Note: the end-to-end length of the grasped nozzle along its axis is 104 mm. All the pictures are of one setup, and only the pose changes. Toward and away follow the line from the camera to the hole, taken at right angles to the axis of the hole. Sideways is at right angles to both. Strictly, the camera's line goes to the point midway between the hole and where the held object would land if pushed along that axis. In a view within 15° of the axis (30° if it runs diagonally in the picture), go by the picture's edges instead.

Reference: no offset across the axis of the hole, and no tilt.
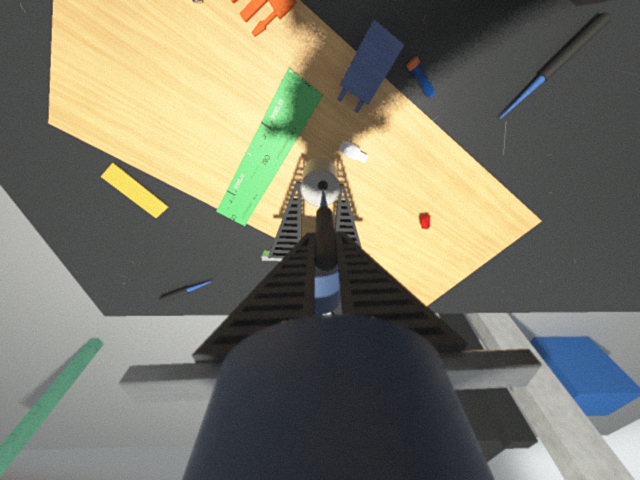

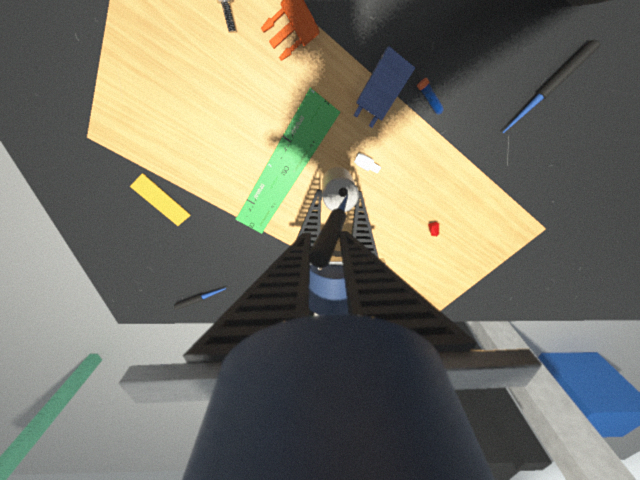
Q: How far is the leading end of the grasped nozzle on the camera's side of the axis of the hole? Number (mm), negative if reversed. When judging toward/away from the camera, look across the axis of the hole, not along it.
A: +5.1
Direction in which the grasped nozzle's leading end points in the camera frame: [0.22, -0.48, 0.85]

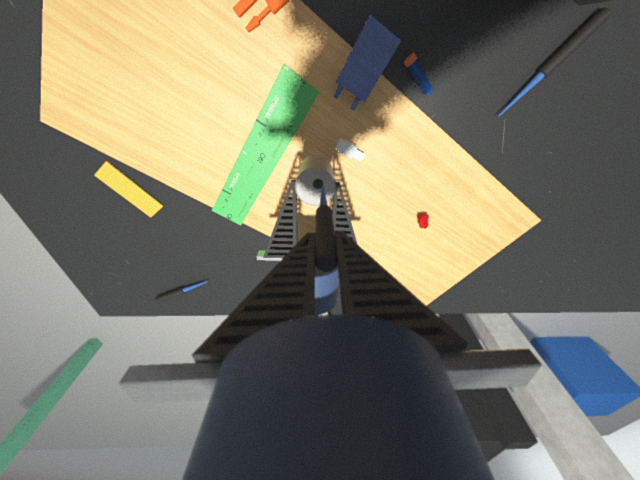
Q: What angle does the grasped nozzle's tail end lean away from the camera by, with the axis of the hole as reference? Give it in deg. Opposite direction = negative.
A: +2
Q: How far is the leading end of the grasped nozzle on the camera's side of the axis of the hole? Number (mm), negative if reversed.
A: +0.1
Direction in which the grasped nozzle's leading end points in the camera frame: [-0.03, -0.57, 0.82]

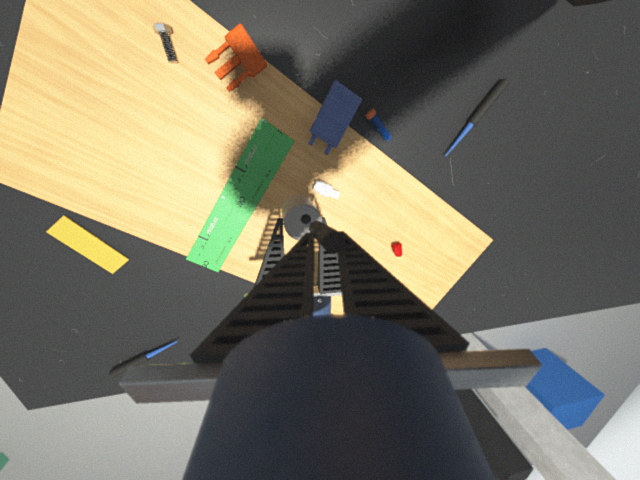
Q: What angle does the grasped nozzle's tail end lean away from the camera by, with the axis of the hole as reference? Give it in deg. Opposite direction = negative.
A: -11
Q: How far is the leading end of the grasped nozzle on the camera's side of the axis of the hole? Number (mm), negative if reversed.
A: -2.5
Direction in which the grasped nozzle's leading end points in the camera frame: [-0.19, -0.17, 0.97]

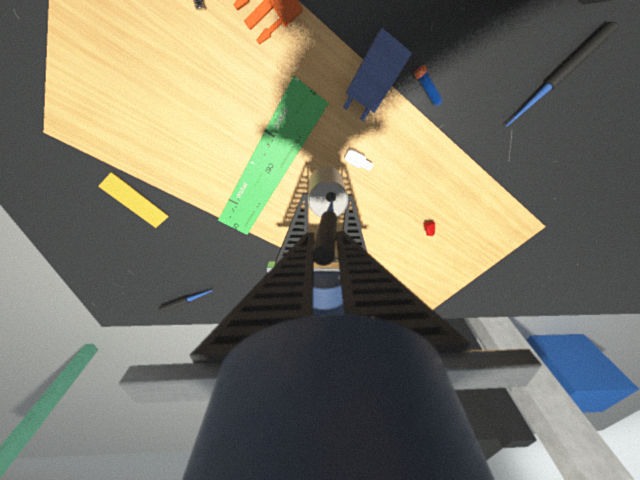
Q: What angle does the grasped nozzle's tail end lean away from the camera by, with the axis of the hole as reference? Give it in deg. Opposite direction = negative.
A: -8
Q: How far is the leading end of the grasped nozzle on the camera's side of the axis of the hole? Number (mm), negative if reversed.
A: -2.9
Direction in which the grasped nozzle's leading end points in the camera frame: [0.07, -0.42, 0.90]

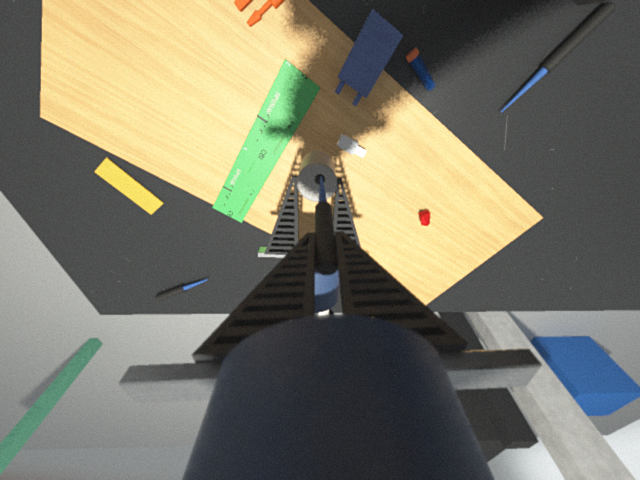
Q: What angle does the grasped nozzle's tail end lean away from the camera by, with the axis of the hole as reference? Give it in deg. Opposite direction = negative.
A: +9
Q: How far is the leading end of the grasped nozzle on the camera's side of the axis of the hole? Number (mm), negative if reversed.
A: +4.8
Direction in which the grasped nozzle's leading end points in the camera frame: [-0.04, -0.66, 0.75]

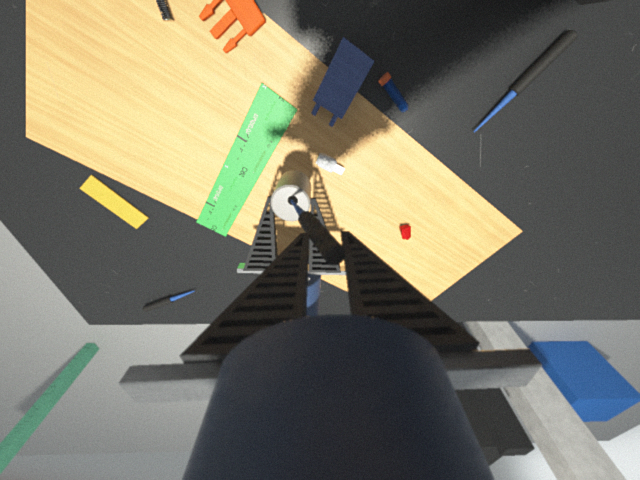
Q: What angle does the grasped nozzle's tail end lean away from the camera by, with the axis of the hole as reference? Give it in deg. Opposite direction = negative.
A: -11
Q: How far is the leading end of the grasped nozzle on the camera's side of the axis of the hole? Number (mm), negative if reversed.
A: +3.3
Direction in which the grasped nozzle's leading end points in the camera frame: [-0.34, -0.41, 0.85]

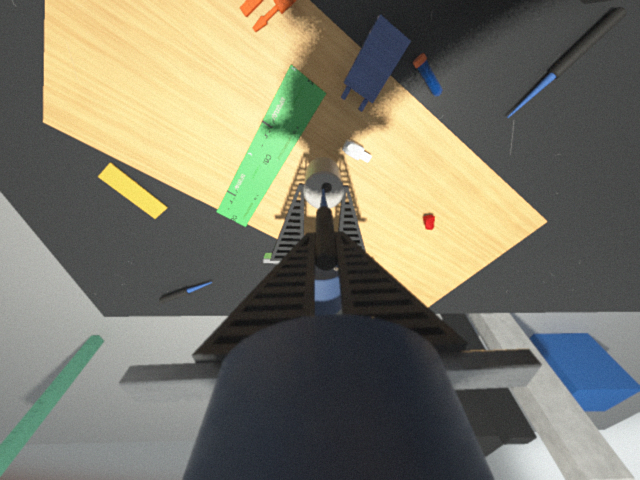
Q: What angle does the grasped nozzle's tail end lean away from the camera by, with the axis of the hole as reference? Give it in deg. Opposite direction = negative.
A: -1
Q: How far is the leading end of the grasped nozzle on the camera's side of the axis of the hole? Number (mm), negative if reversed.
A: -0.5
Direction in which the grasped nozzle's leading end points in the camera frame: [-0.03, -0.53, 0.84]
